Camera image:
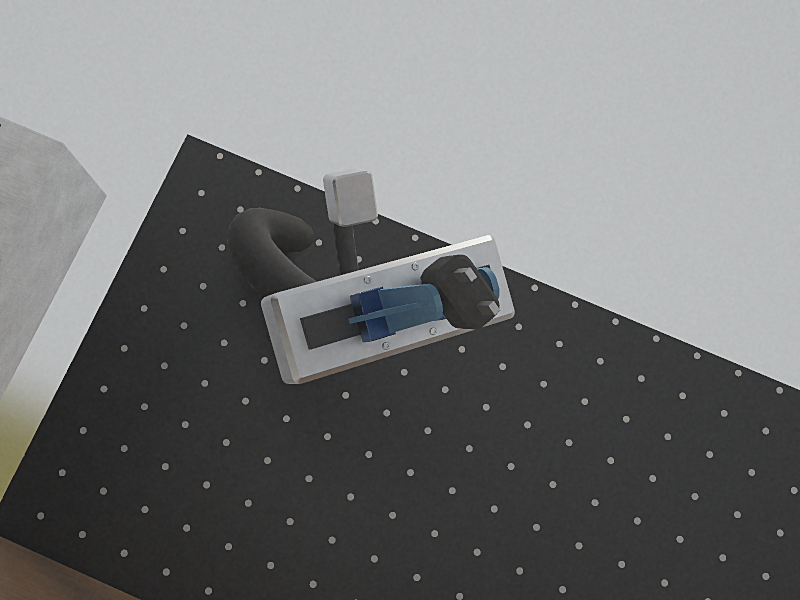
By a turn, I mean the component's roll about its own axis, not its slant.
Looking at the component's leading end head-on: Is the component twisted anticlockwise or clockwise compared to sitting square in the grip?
Anticlockwise
